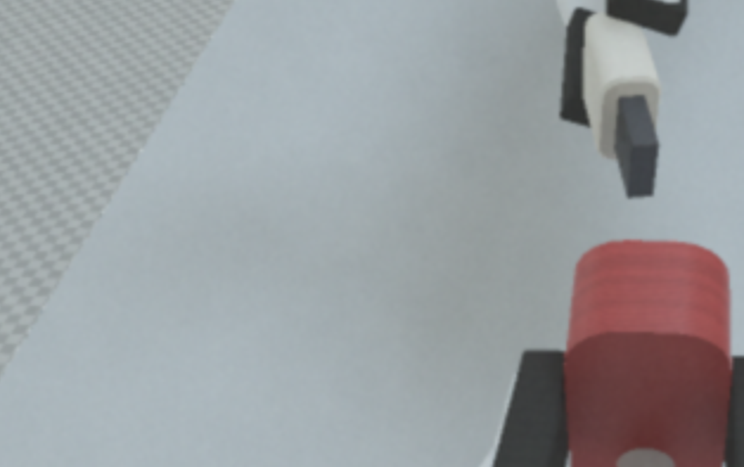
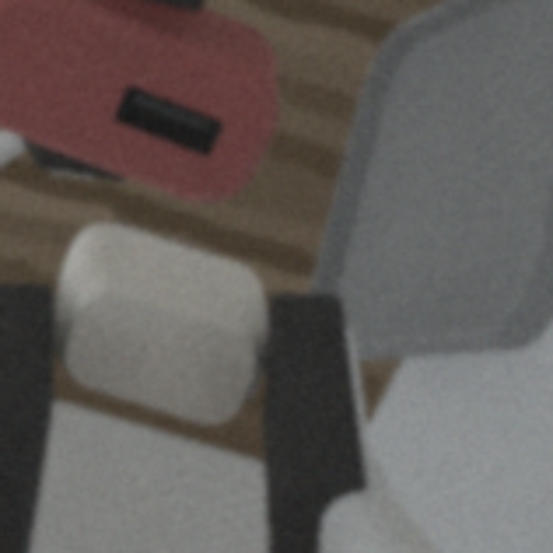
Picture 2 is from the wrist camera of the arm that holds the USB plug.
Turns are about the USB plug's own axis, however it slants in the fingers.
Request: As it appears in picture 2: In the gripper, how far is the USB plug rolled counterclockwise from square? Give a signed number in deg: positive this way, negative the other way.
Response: -17
